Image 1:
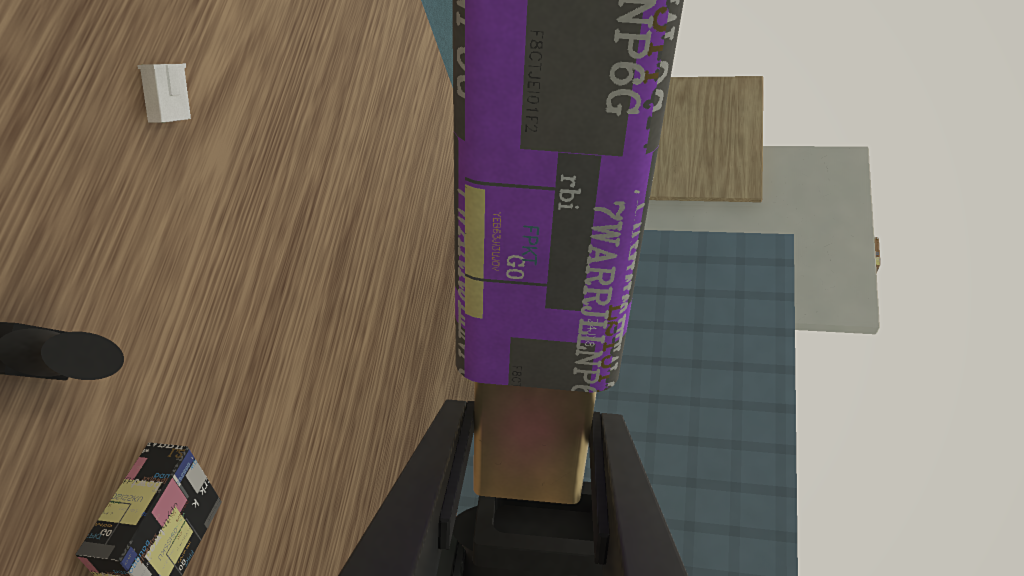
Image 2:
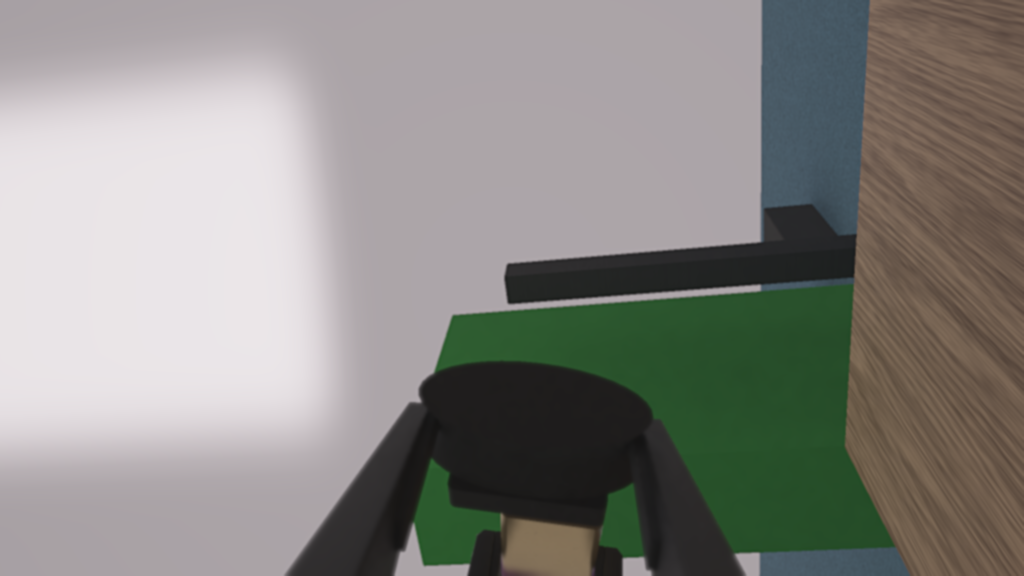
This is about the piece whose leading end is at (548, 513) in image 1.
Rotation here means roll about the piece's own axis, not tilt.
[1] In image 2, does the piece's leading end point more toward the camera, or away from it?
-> Away
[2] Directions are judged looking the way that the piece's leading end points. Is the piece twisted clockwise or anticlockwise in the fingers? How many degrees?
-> Clockwise, 4°
